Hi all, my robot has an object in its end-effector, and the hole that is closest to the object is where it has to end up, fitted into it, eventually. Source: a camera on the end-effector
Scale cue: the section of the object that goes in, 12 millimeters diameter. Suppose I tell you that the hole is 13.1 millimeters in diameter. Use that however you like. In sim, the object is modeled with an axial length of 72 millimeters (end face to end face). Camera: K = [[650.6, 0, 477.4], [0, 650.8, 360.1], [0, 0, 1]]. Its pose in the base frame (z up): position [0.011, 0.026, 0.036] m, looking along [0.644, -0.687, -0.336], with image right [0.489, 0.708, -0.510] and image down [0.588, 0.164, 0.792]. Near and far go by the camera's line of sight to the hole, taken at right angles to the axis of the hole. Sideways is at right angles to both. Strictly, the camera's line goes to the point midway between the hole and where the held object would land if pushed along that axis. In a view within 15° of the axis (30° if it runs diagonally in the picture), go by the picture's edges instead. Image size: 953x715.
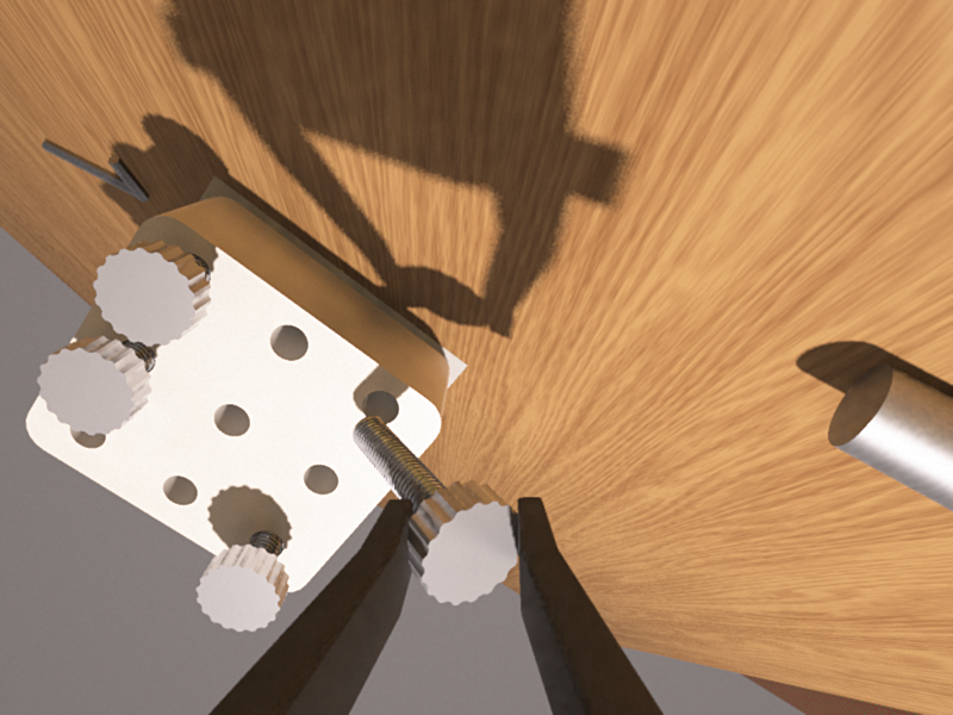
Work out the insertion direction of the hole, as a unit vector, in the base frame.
[0.40, -0.68, -0.62]

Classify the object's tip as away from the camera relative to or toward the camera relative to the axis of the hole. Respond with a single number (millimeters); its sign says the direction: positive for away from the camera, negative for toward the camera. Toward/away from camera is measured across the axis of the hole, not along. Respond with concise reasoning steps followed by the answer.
Tip at (368, 431), hole at (380, 407)
Gap along the axis ≈ 11.7 mm
Pushed straight in, it lands at (374, 415)
Its miss has a component of 9.3 px away from the camera
Scale that way ≈ 2.56 px/mm
Offset = 9.3 / 2.56 = 3.6 mm
=> 3.6

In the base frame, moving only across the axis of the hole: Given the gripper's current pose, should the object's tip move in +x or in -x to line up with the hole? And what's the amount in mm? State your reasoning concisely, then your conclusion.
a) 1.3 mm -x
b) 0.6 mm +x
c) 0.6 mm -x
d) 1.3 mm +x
Move right ≈ 0.9 mm, along [0.74, 0.64, -0.22]
Move away from the camera ≈ -3.6 mm, along [0.54, -0.37, 0.75]
x: 0.9 × 0.74 + -3.6 × 0.54 = -1.3 mm
=> a

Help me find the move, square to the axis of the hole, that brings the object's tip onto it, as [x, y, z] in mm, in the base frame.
[-1.3, 1.9, -2.9]

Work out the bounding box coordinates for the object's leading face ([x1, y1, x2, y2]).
[352, 415, 384, 447]

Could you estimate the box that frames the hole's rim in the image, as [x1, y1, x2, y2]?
[362, 390, 399, 424]

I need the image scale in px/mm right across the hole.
2.9

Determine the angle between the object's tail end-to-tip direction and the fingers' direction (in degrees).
33°

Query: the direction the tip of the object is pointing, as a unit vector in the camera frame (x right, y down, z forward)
[-0.50, -0.33, 0.80]
